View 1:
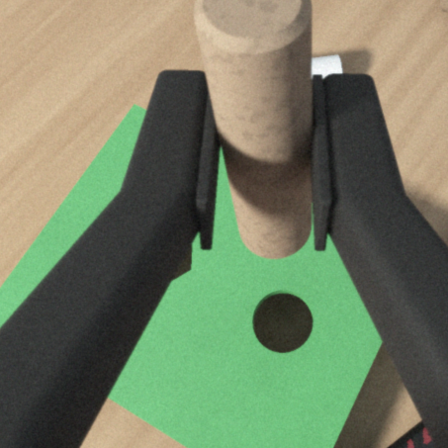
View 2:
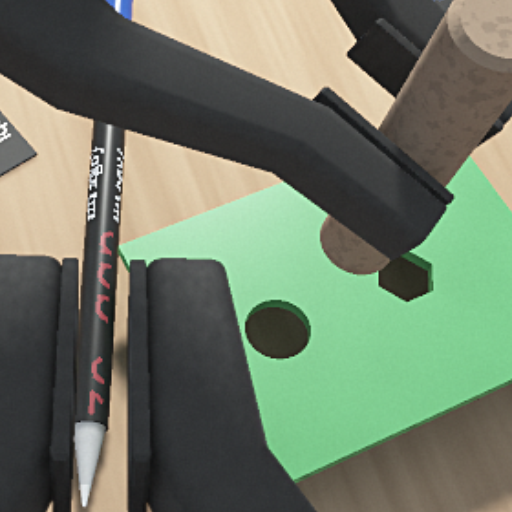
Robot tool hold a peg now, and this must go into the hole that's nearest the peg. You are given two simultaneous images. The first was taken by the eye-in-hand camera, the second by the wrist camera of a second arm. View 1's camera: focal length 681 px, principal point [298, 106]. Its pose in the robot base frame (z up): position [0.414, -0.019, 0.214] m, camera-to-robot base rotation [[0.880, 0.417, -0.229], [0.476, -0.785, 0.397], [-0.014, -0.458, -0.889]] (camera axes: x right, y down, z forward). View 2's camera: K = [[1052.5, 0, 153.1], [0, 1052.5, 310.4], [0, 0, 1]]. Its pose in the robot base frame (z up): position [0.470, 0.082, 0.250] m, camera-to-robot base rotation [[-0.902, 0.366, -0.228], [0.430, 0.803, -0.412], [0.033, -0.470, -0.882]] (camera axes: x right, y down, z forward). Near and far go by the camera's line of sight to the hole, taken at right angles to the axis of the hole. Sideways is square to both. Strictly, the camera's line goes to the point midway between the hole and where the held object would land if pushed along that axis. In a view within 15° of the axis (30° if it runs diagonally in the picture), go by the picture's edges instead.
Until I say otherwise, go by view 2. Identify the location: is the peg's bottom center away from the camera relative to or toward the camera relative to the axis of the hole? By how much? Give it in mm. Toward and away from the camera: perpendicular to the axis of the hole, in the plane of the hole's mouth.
toward, 2.6 mm
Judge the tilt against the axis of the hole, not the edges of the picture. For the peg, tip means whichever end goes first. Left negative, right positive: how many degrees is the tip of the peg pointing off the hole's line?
-7°
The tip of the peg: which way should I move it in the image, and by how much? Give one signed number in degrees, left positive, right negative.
-7°
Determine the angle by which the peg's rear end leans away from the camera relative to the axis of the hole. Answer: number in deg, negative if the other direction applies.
-2
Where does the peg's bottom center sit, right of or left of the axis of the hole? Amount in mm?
right, 8.8 mm
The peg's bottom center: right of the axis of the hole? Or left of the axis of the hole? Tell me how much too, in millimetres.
right, 8.8 mm
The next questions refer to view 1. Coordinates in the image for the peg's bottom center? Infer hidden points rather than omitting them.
[275, 227]
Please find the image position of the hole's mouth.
[282, 320]
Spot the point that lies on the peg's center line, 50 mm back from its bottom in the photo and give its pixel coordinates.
[257, 58]
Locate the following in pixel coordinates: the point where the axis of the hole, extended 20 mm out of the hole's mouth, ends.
[279, 303]
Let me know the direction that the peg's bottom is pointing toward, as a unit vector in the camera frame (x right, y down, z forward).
[0.02, 0.56, 0.83]
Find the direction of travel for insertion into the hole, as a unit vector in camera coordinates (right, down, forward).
[0.01, 0.46, 0.89]
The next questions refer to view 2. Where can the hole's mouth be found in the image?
[277, 328]
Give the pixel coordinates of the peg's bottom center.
[354, 243]
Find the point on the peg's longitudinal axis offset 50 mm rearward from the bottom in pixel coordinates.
[469, 72]
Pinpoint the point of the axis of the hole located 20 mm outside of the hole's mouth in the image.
[291, 283]
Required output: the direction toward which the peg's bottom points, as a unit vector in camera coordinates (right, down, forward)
[-0.13, 0.40, 0.91]
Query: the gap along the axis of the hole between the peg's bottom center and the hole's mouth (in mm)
44.1 mm
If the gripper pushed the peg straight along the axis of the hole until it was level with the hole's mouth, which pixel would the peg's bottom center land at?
[313, 352]
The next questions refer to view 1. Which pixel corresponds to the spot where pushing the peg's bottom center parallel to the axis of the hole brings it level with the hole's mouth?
[283, 281]
